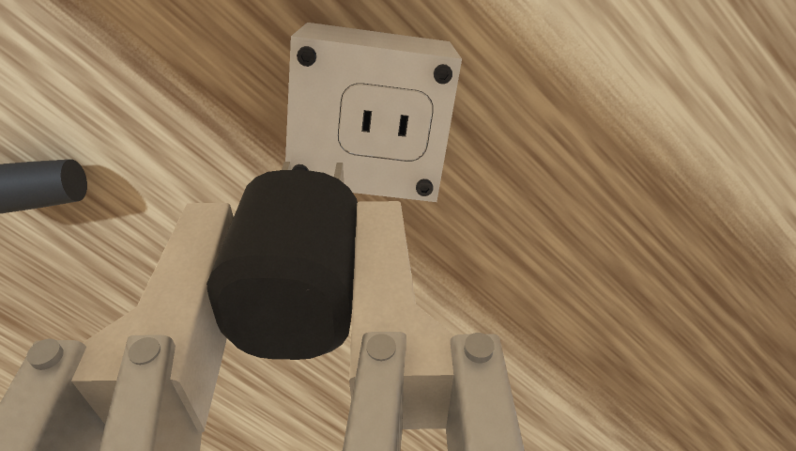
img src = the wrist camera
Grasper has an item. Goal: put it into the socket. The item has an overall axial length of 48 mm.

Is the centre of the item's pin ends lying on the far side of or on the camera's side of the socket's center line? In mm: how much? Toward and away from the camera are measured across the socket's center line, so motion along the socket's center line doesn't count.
Camera's side, 1 mm
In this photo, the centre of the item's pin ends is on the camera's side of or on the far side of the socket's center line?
Camera's side
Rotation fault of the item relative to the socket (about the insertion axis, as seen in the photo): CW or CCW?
CCW
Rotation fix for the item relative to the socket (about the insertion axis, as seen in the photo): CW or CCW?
CW
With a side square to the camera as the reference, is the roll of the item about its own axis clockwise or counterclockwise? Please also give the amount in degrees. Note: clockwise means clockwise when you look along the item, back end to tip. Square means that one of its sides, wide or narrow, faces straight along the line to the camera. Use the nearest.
Counterclockwise, 16°
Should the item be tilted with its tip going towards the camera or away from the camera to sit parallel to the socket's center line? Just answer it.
Away
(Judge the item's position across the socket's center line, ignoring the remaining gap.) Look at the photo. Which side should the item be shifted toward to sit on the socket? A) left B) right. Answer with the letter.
B
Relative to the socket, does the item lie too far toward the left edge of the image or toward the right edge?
It lies too far toward the left edge.
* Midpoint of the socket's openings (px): (385, 123)
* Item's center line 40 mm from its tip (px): (285, 289)
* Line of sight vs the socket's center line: 16°
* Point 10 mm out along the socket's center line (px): (384, 131)
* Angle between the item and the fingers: 6°
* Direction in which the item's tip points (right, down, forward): [0.02, -0.63, 0.78]
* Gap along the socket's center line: 59 mm
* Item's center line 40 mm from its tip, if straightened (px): (288, 250)
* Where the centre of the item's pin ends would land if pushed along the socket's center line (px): (335, 111)
